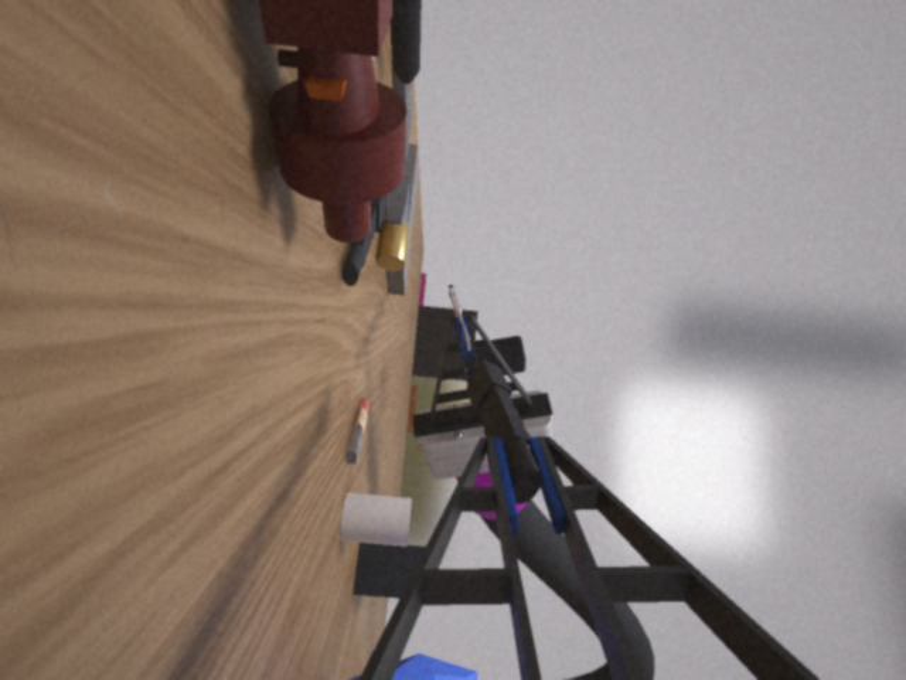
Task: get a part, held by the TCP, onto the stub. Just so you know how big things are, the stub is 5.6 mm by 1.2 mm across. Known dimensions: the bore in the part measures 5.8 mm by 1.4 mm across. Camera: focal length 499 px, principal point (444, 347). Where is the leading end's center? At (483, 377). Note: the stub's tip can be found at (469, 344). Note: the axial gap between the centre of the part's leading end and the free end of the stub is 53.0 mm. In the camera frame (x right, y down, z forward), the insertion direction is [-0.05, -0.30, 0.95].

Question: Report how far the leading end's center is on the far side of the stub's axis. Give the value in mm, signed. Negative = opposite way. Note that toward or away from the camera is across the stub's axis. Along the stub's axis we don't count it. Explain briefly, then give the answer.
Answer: Leading end at (483, 377), stub at (469, 344)
Gap along the axis ≈ 53.0 mm
Pushed straight on, it lands at (468, 335)
Its miss has a component of 9.0 px towards the camera
Scale that way ≈ 2.13 px/mm
Offset = 9.0 / 2.13 = 4.2 mm
=> -4.2

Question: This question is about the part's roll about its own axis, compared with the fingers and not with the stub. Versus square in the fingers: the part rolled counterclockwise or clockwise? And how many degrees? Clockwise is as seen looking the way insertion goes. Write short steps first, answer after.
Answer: Across its leading end, its midline runs from (475, 392) to (491, 363)
Square in the fingers, that would run from (483, 393) to (483, 361)
So it's rolled about 29° clockwise
=> 29° clockwise

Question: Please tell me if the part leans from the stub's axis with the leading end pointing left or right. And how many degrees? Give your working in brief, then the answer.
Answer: Leading end at (483, 377)
50 mm back along its center line: (510, 445)
If it were straight, that would be at (508, 449)
The difference has a component of 3.0 px right
At about 4.02 px/mm, that's 3.0 / 4.02 = 0.7 mm
Its back end leans asin(0.7 / 50) = 1° that way, so its leading end points left
=> 1° left

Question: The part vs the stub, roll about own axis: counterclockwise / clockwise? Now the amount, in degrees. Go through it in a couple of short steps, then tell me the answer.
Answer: Across its leading end, its midline runs from (475, 392) to (491, 363)
Matched to the stub, that would run from (484, 393) to (482, 361)
So it's rolled about 33° clockwise
=> 33° clockwise
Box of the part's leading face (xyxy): [465, 358, 500, 396]
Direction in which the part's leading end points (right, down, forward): [-0.06, -0.28, 0.96]
